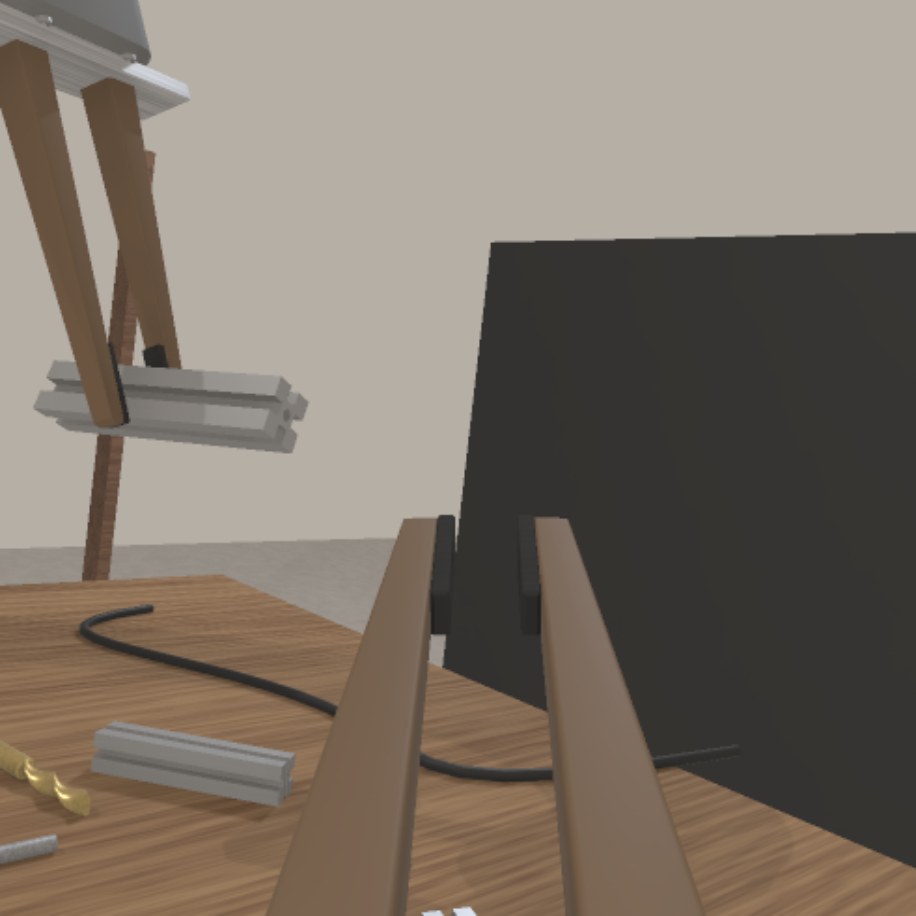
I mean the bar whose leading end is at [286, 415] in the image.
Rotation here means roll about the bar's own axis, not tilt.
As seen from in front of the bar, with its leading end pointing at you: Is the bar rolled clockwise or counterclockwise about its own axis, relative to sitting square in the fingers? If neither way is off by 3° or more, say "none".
Clockwise

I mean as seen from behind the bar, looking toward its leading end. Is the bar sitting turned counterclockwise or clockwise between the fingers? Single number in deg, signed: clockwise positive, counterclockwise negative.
-27
